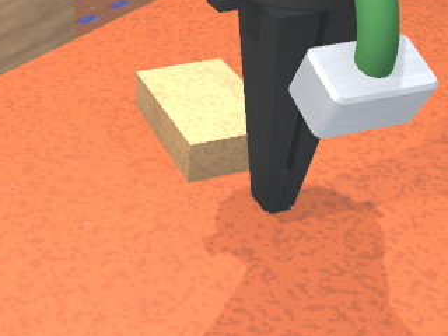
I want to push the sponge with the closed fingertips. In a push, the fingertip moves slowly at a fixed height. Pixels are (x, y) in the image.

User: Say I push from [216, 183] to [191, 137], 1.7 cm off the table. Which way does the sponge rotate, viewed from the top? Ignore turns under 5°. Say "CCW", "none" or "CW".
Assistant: CW

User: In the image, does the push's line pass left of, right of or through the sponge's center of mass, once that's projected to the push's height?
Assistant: Left of it

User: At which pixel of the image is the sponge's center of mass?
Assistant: [205, 115]
